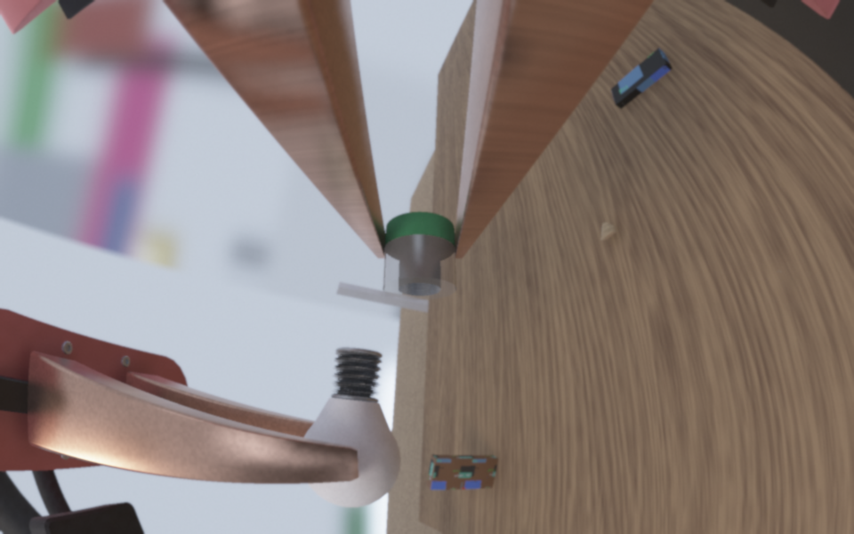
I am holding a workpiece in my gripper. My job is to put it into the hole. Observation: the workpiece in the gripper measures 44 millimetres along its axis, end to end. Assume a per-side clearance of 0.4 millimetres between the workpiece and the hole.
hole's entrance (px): (419, 289)
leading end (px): (359, 351)
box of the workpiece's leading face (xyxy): [336, 346, 382, 355]
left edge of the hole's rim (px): (398, 289)
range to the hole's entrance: 11.9 cm
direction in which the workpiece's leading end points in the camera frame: [0.06, -0.92, 0.38]
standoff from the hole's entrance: 24.3 mm
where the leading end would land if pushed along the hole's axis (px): (363, 271)
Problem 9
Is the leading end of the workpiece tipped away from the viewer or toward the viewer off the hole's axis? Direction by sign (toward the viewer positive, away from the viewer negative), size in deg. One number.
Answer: -1.9
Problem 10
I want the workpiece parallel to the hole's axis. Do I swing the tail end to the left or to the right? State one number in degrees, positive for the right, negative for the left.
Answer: 3.4
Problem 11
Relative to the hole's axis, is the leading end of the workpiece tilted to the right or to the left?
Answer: right
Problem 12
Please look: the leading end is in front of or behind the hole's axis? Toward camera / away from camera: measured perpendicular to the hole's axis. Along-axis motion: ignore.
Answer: in front
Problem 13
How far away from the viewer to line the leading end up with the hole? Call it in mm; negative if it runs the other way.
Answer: 15.9
